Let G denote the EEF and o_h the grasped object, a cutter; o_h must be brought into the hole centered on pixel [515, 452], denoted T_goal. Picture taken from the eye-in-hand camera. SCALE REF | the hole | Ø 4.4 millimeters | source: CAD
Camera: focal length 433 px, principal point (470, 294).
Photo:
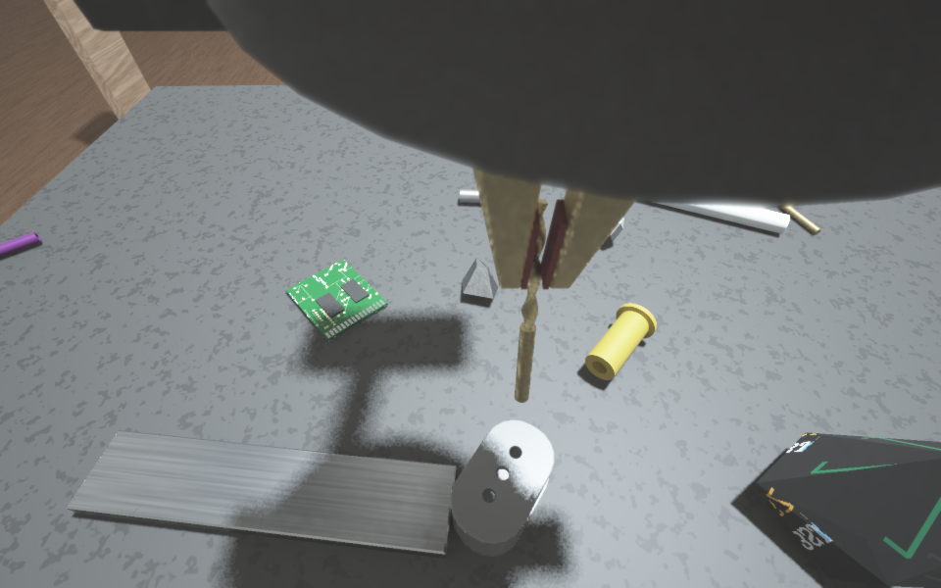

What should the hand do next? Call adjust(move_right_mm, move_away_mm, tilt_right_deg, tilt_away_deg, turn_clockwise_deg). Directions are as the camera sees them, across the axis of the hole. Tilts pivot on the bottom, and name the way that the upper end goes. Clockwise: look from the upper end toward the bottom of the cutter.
adjust(1.1, -2.9, 3, -11, 0)
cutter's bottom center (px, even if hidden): (521, 398)
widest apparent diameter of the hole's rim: 13 px
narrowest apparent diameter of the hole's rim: 12 px
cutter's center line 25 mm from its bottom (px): (527, 333)
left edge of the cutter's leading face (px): (515, 397)
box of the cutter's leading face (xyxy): [515, 393, 527, 402]
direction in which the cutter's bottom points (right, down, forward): [0.01, 0.81, 0.59]
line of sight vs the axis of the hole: 22.6 degrees
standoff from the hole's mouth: 31.9 mm
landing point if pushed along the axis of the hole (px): (513, 443)
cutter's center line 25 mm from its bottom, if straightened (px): (529, 348)
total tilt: 11.7 degrees
